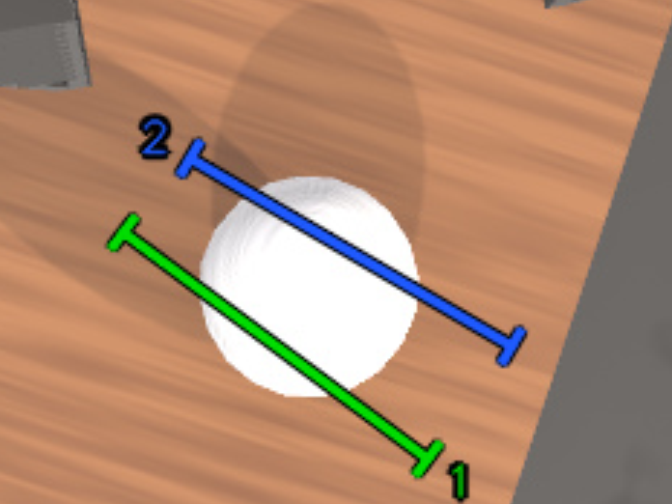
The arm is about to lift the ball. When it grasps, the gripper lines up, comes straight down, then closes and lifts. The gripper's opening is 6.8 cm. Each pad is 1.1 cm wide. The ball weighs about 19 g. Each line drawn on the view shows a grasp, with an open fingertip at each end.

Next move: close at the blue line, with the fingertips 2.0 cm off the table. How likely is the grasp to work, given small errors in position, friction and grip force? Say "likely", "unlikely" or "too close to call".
likely
